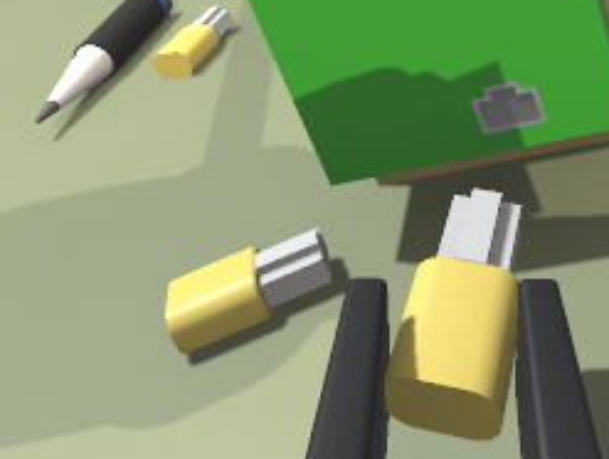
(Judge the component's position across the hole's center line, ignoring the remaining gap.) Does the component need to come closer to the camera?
No.
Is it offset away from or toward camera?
Toward
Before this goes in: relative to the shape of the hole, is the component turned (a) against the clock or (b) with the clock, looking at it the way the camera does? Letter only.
b
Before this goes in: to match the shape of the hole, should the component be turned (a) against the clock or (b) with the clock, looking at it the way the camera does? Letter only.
a
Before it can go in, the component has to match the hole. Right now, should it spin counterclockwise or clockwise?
counterclockwise
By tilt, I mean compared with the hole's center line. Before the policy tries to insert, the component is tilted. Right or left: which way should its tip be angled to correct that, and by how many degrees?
Left, 7 degrees
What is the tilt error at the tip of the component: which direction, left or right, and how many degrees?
Right, 7°
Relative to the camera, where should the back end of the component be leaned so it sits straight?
Toward the camera
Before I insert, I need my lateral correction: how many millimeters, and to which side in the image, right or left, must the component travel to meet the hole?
3 mm, right
